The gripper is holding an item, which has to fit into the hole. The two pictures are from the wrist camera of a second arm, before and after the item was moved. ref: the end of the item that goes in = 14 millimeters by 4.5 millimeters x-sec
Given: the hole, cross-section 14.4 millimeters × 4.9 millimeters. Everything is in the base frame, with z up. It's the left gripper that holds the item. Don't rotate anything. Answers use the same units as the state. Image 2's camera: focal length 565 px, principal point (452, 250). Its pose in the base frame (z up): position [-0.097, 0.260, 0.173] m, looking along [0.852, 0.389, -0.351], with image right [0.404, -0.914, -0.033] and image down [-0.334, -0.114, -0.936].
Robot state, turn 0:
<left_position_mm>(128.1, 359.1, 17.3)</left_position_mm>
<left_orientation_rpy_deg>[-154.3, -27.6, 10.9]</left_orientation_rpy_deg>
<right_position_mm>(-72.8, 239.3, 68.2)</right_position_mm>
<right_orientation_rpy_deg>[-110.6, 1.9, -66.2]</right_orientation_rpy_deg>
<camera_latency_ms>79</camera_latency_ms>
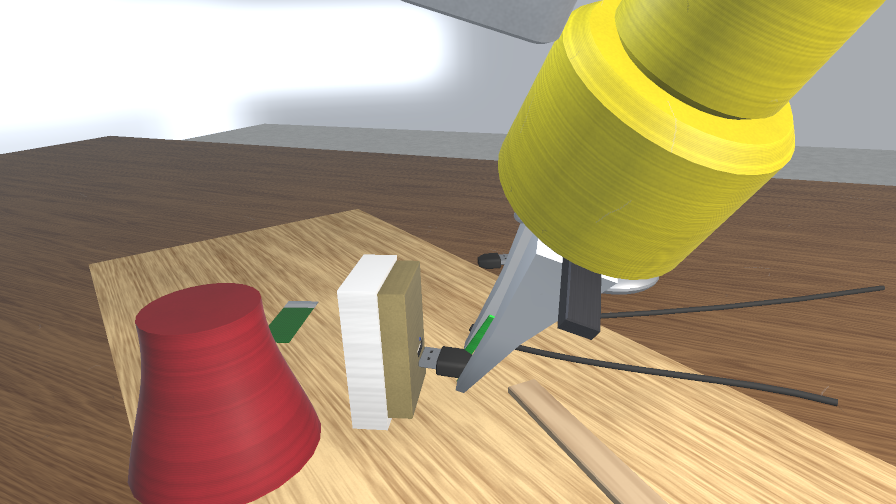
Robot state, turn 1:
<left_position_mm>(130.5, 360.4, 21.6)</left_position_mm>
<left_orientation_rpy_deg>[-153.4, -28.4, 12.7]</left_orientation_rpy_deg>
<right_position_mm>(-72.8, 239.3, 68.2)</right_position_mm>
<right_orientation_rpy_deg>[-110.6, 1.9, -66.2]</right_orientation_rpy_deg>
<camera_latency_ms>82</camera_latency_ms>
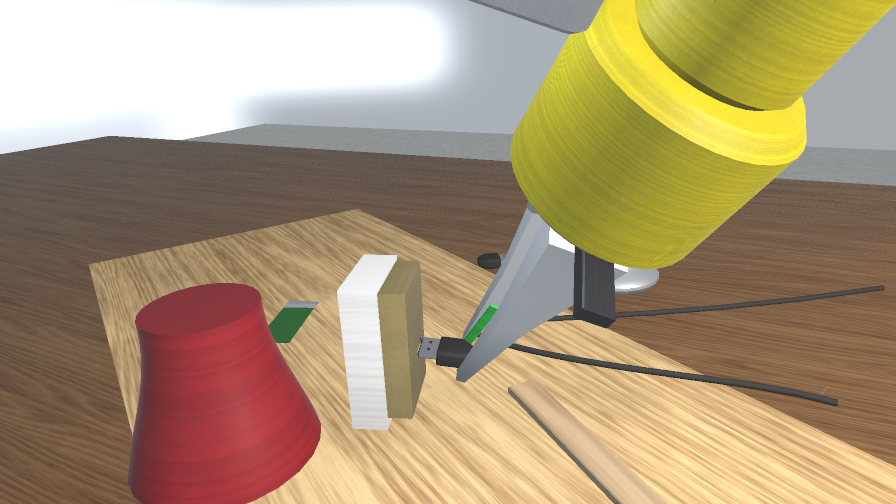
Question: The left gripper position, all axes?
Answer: (130.5, 360.4, 21.6)
